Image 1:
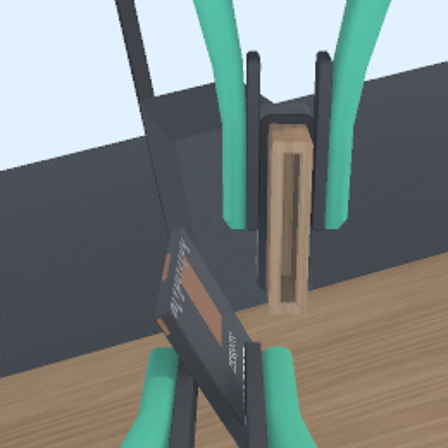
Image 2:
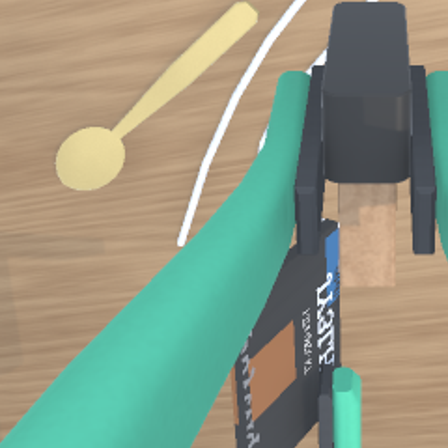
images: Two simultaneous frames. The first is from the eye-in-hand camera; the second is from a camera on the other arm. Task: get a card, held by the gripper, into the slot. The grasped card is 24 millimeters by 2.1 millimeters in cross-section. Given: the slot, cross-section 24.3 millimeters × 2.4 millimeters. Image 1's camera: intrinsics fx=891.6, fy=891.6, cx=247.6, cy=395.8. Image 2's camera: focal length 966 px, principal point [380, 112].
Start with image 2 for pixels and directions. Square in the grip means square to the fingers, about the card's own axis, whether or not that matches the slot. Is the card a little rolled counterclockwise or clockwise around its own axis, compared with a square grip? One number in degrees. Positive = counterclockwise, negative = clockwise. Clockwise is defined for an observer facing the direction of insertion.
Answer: 29
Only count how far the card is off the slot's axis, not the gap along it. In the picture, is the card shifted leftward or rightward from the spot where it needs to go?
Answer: It's shifted leftward.
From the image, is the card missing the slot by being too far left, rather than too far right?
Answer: Yes
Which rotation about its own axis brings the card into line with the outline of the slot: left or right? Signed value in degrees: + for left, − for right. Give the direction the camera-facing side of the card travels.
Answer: -29
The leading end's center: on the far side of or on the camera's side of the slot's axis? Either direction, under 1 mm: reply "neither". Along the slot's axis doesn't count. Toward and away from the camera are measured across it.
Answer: Far side
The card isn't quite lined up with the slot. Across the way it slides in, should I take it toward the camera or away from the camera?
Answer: toward
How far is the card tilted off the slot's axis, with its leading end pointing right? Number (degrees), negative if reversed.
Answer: 0
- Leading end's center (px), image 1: [217, 296]
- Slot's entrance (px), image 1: [290, 232]
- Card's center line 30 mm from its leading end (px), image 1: [214, 387]
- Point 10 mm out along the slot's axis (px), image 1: [294, 253]
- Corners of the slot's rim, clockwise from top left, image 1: [284, 155], [300, 155], [295, 303], [280, 303]
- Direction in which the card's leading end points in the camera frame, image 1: [-0.02, -0.47, 0.88]
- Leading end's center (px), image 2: [285, 258]
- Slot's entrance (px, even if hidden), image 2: [369, 222]
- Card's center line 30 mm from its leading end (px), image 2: [293, 430]
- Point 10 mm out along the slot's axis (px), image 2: [369, 289]
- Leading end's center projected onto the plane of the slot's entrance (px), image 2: [282, 195]
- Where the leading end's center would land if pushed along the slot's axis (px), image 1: [218, 273]
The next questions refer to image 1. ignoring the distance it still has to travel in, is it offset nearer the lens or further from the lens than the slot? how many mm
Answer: further from the lens, 6.1 mm
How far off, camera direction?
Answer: 6.1 mm too far from the camera.
